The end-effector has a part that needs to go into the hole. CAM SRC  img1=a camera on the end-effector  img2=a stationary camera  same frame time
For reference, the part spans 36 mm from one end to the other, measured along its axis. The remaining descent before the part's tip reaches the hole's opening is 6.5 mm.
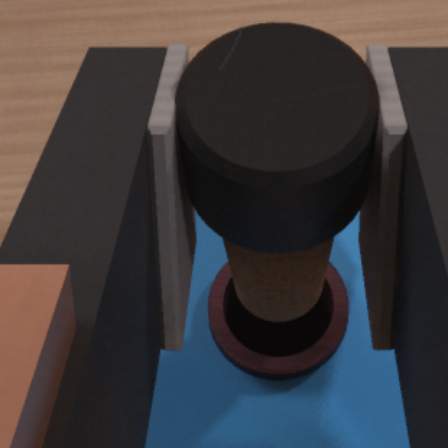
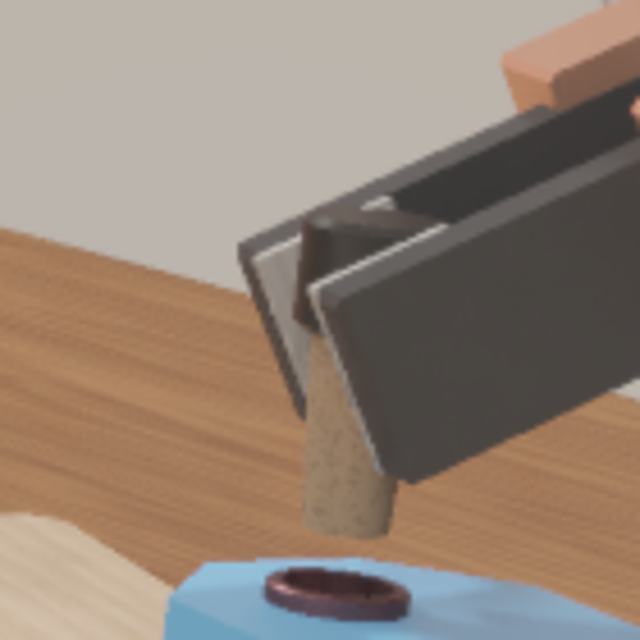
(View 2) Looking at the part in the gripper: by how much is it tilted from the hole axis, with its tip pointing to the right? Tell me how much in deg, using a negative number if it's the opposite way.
0

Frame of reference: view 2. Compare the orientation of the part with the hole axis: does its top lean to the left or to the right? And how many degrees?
0°

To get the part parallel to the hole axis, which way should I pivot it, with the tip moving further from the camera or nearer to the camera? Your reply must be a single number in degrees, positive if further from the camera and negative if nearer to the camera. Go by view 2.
0
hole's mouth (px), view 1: (278, 302)
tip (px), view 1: (278, 279)
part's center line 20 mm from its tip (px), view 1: (277, 190)
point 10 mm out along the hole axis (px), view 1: (278, 265)
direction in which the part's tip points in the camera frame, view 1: [0.01, 0.61, 0.79]
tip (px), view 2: (345, 528)
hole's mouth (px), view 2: (338, 583)
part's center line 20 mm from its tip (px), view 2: (365, 357)
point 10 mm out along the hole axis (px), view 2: (348, 499)
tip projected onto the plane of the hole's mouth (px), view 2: (338, 583)
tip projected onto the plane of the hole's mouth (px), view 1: (278, 303)
